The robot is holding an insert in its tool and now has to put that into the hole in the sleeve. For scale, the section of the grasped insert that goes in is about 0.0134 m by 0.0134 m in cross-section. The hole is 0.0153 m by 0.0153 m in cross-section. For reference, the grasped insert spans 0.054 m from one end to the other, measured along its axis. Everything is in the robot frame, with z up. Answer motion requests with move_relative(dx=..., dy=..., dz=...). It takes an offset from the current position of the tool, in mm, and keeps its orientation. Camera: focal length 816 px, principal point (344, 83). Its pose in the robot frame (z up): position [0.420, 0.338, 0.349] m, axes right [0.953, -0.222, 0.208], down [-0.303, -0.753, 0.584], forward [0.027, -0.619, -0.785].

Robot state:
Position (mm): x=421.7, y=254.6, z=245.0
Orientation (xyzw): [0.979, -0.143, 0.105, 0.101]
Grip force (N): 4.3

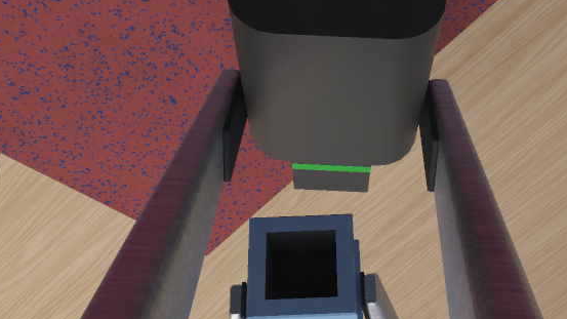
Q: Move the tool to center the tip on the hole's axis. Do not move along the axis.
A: move_relative(dx=-9.1, dy=-0.3, dz=4.9)
